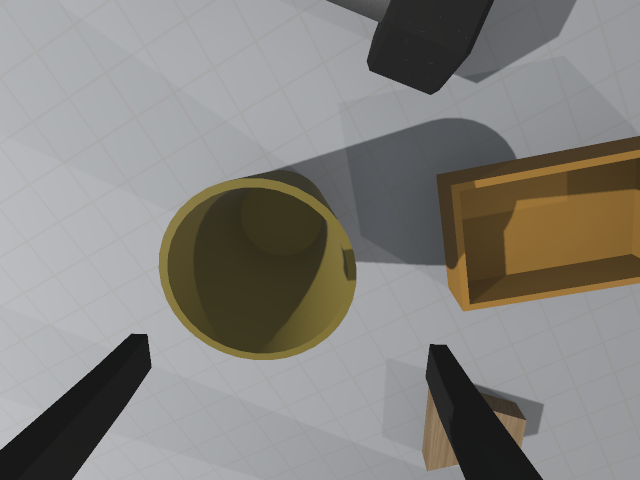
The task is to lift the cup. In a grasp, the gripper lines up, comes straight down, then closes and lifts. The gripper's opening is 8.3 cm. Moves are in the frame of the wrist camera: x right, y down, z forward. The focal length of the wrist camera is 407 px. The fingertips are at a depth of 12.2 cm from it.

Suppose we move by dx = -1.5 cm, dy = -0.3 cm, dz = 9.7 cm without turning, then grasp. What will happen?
It slips out as the fingers close.

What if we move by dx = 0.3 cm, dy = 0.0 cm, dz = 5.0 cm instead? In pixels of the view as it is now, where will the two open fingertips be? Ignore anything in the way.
(206, 318) and (403, 325)

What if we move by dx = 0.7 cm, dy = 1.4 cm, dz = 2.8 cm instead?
(199, 368) and (425, 376)

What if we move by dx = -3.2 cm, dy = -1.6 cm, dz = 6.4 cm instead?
(138, 278) and (320, 284)

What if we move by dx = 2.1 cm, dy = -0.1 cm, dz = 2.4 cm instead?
(234, 329) and (467, 337)

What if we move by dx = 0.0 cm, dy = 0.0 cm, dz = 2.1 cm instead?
(174, 334) and (411, 343)
